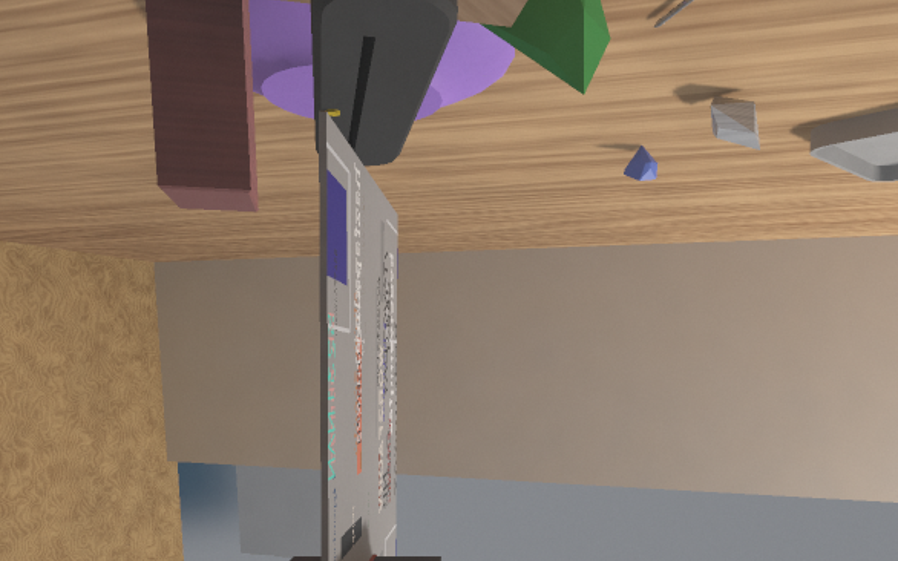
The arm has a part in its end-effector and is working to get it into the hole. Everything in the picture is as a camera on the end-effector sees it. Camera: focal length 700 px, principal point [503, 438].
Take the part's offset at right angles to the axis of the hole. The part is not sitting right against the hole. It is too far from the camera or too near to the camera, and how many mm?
Too far from the camera, by 2 mm.

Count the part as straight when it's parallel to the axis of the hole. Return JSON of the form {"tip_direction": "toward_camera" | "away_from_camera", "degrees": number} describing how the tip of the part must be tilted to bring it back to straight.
{"tip_direction": "toward_camera", "degrees": 2.0}

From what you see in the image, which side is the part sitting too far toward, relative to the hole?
The right

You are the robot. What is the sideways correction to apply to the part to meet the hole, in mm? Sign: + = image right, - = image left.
-1 mm

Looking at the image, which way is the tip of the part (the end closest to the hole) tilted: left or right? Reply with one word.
right
